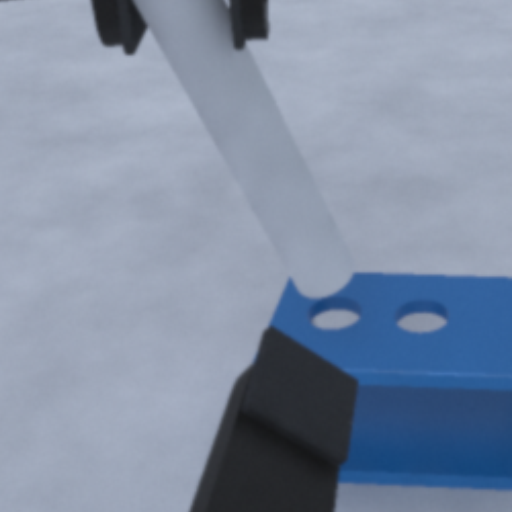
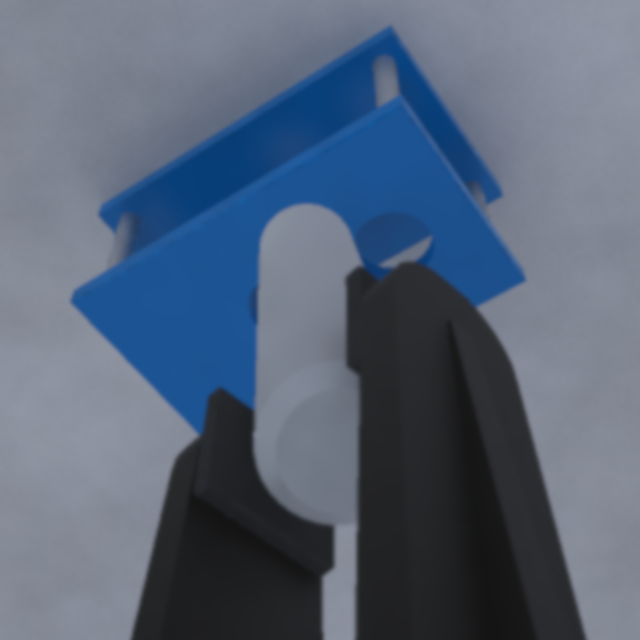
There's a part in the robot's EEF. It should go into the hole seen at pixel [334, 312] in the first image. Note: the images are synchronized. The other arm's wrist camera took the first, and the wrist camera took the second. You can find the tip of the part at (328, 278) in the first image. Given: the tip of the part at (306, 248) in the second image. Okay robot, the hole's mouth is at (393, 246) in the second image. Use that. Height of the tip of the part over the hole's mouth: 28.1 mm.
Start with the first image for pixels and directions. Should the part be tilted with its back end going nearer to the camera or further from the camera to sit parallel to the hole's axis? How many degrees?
13 degrees further

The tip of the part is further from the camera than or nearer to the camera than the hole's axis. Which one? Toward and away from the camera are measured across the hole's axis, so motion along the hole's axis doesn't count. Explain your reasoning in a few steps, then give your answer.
The first image: tip at (328, 278), hole at (334, 312)
The second image: tip at (306, 248), hole at (393, 246)
Let g be the gap along the axis, d the offset away from the first image's camera, and s the offset to the right in the first image
s ≈ -1.2 mm
In the first image it looks 8.9 mm out along the axis: 0.82 g + 0.57 d = 8.9
In the second image it looks -15.2 mm across the axis (right is positive): 0.65 d - 0.76 s = -15.2
Solving: g = 28.1 mm, d = -24.8 mm
Final answer: nearer
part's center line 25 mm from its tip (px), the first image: (293, 212)
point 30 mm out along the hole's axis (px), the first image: (329, 225)
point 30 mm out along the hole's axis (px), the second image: (402, 336)
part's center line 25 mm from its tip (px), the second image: (311, 279)
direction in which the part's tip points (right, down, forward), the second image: [-0.06, -0.17, 0.98]
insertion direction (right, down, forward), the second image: [-0.01, -0.52, 0.85]
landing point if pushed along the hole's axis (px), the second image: (307, 170)
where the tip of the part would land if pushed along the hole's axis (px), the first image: (333, 365)
